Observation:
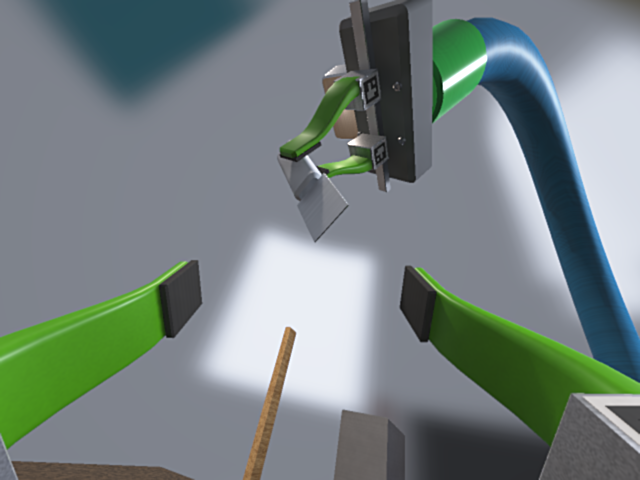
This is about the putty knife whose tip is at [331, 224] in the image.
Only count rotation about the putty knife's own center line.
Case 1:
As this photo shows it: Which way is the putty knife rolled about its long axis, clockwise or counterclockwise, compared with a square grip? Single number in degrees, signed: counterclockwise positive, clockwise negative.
31
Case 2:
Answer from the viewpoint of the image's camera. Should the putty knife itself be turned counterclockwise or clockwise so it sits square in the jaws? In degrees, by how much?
31° clockwise
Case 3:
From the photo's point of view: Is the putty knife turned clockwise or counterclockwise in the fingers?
counterclockwise
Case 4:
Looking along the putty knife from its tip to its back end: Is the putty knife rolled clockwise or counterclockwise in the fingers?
counterclockwise
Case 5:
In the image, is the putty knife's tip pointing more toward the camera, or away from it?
toward
